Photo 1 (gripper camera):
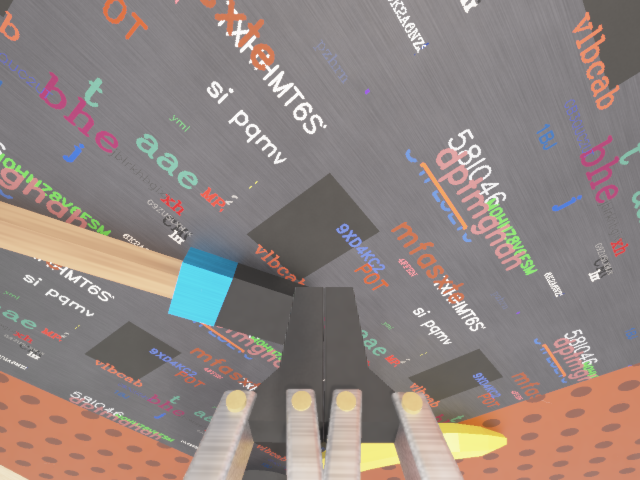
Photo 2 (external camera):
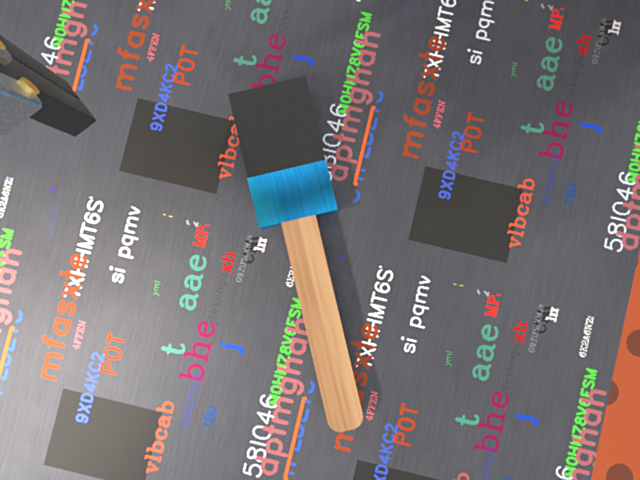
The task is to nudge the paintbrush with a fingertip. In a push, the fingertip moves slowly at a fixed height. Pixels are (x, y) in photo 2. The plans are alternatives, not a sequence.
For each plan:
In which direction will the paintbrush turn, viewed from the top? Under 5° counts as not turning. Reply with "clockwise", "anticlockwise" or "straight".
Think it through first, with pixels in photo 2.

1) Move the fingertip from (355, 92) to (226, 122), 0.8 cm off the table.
Center of mass: (300, 224)
Looking along the push, its line passes 6.1 cm right of the center of mass.
Pushing on the right turns it counterclockwise.
Answer: anticlockwise

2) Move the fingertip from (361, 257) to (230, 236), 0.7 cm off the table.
Center of mass: (300, 224)
Looking along the push, its line passes 1.2 cm left of the center of mass.
Pushing on the left turns it clockwise.
Answer: clockwise

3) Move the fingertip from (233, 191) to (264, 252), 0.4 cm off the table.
Center of mass: (300, 224)
Looking along the push, its line passes 2.4 cm right of the center of mass.
The fingertip meets that side 76° from head-on, so it slides along it, and the force ends up near the center of mass.
Answer: straight

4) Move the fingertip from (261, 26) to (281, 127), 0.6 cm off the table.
Center of mass: (300, 224)
Looking along the push, its line passes 0.1 cm left of the center of mass.
That leaves almost no lever to turn it.
Answer: straight

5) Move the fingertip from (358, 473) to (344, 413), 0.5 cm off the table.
Center of mass: (300, 224)
The line of the push goes through the center of mass.
That leaves almost no lever to turn it.
Answer: straight

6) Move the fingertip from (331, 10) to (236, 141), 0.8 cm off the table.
Center of mass: (300, 224)
Looking along the push, its line passes 5.2 cm right of the center of mass.
Pushing on the right turns it counterclockwise.
Answer: anticlockwise

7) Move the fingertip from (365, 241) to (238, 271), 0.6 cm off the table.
Center of mass: (300, 224)
Looking along the push, its line passes 1.6 cm left of the center of mass.
Pushing on the left turns it clockwise.
Answer: clockwise

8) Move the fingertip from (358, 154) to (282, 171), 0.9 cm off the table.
Center of mass: (300, 224)
Looking along the push, its line passes 2.9 cm right of the center of mass.
Pushing on the right turns it counterclockwise.
Answer: anticlockwise
